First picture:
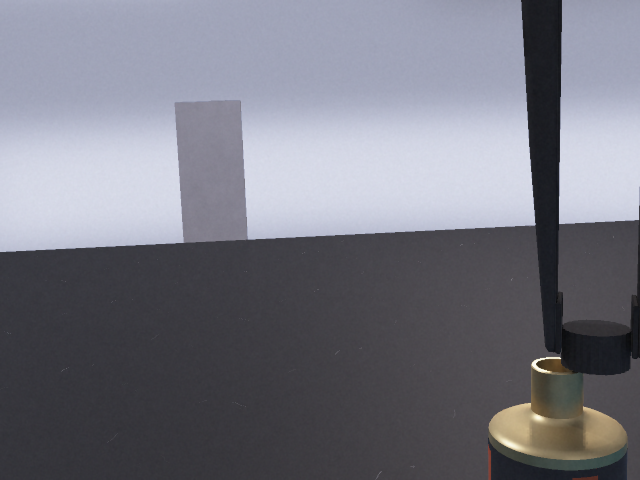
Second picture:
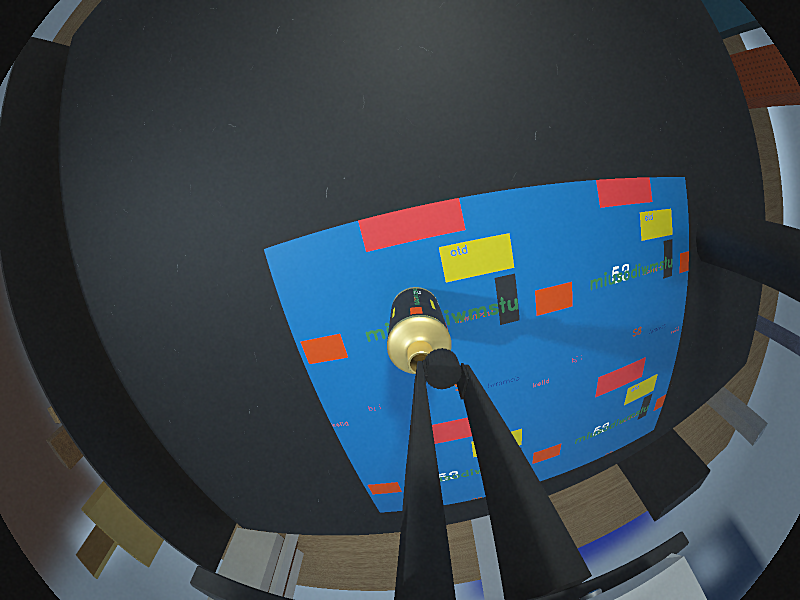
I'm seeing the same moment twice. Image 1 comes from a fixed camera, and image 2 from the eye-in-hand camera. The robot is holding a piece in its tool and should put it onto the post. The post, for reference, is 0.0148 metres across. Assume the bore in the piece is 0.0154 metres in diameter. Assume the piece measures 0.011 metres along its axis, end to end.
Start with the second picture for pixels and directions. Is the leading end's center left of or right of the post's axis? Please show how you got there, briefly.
Leading end at x=440, y=363, post at x=421, y=363
Gap along the axis ≈ 0.5 mm
Pushed straight on, it lands at x=440, y=363
Its miss has a component of 19.2 px right
Scale that way ≈ 1.85 px/mm
Offset = 19.2 / 1.85 = 10.4 mm
So: right

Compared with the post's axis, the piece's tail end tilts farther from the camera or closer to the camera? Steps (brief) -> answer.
Leading end at x=440, y=363
10 mm back along its center line: x=443, y=373
If it were straight, that would be at x=443, y=373
The difference has a component of 0.5 px closer to the camera
At about 1.62 px/mm, that's 0.5 / 1.62 = 0.3 mm
Its tail end leans asin(0.3 / 10) = 2° that way, so its leading end points farther from the camera
So: closer

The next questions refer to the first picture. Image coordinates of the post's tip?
x=557, y=365

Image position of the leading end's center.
x=595, y=365

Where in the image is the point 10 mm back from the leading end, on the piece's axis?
x=596, y=331

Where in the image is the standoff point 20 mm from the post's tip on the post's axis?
x=558, y=298

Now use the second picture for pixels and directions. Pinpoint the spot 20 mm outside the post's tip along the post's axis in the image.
x=423, y=384

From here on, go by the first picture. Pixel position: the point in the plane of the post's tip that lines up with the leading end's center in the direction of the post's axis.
x=595, y=366

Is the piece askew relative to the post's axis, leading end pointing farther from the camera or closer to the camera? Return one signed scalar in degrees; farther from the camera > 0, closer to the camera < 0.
-2

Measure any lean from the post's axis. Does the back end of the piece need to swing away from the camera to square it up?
No
